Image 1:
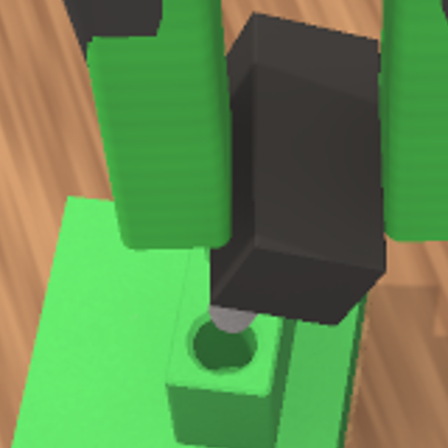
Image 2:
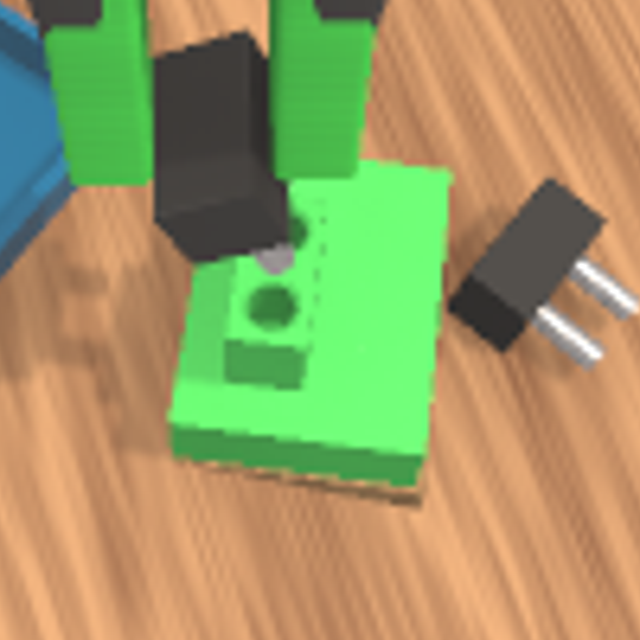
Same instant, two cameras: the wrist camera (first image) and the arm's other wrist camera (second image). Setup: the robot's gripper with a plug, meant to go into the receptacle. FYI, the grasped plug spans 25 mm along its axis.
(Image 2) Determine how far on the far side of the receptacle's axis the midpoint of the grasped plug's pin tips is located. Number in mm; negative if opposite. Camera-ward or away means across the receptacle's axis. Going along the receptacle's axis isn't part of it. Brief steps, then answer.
Image 2: leading end at [276, 221], receptacle at [276, 266]
Image 1: leading end at [230, 260], receptacle at [233, 293]
Let g be the gap along the axis, d the offset away from image 2's camera, and s the offset to the right in image 2
s ≈ -0.2 mm
In image 2 it looks 5.9 mm out along the axis: 0.48 g + 0.88 d = 5.9
In image 1 it looks 3.4 mm out along the axis: 0.51 g - 0.85 d + 0.13 s = 3.4
Solving: g = 9.4 mm, d = 1.6 mm
Answer: 1.6

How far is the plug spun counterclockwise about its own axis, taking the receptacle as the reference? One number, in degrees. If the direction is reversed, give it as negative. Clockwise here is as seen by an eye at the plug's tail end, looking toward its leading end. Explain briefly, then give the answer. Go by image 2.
Across its leading end, its midline runs from [261, 225] to [292, 218]
Matched to the receptacle, that would run from [261, 223] to [292, 220]
So it's rolled about 10° counterclockwise
Answer: 10

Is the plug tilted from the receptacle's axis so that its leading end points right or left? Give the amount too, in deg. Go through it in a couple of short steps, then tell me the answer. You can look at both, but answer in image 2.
Leading end at [276, 221]
20 mm back along its center line: [216, 140]
If it were straight, that would be at [280, 138]
The difference has a component of 63.8 px left
At about 8.19 px/mm, that's 63.8 / 8.19 = 7.8 mm
Its tail end leans asin(7.8 / 20) = 23° that way, so its leading end points right
Answer: right, 23°

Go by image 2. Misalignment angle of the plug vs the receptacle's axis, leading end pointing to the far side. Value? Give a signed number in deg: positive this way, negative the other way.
-1

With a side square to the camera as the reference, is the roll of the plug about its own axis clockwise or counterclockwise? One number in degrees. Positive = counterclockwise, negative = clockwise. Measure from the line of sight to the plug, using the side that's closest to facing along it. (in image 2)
-28
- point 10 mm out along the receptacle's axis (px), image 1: [228, 243]
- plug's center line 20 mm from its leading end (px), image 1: [301, 164]
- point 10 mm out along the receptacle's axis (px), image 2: [277, 229]
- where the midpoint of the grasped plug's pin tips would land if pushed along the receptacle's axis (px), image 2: [275, 256]
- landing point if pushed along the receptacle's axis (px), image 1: [234, 306]

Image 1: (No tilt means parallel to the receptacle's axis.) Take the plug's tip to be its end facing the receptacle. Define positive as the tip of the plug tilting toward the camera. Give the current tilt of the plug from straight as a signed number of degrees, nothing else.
-5
